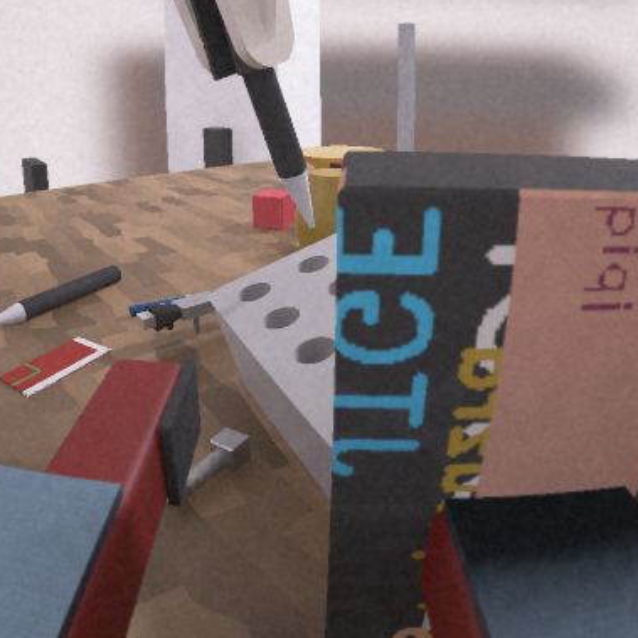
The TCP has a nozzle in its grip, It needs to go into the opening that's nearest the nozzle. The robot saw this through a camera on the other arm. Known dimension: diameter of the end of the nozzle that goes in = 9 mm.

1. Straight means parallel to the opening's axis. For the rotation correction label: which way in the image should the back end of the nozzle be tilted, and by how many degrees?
Right, 3°
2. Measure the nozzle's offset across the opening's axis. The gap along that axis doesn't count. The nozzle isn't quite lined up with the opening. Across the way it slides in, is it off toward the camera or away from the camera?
away
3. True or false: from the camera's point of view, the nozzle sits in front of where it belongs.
False
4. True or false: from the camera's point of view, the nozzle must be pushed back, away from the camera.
False
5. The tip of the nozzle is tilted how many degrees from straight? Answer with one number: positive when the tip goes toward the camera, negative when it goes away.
-3°
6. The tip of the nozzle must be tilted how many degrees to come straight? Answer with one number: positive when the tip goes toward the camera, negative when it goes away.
+3°
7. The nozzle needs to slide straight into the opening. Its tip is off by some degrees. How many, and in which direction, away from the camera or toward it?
3 degrees, away from the camera.
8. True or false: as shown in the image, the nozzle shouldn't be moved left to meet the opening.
False
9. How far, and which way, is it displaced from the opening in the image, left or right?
3.2 mm right
